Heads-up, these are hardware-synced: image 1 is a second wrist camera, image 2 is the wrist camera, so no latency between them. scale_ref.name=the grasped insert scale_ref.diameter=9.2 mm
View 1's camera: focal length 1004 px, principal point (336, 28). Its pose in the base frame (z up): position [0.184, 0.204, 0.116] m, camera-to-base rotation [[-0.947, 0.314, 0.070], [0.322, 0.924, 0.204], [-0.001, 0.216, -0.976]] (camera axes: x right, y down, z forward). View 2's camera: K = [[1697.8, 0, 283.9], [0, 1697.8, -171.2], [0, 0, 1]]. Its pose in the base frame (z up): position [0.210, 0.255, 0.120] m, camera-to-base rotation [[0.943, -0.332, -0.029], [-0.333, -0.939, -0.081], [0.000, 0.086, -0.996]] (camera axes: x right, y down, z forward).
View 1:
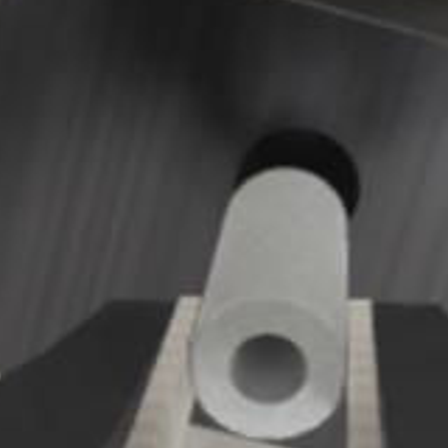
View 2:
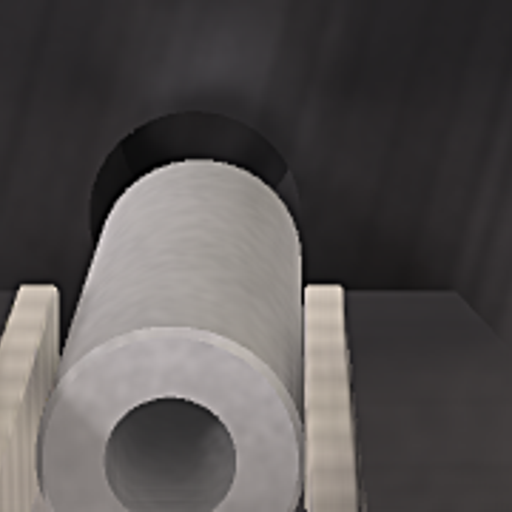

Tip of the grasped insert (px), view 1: (285, 226)
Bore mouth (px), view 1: (297, 188)
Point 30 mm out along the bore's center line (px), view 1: (276, 394)
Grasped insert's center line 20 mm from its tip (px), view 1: (268, 369)
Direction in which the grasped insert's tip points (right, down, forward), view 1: [0.00, -0.21, 0.98]
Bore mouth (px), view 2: (194, 215)
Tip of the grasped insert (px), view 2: (199, 259)
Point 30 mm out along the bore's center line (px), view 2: (145, 507)
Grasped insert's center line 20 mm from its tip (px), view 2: (170, 460)
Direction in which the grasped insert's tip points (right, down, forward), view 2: [0.00, -0.09, 1.00]
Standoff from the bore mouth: 7.2 mm
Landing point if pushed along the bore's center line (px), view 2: (206, 210)
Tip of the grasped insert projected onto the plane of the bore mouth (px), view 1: (290, 190)

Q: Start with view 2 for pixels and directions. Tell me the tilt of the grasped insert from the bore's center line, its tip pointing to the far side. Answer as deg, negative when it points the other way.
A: 0
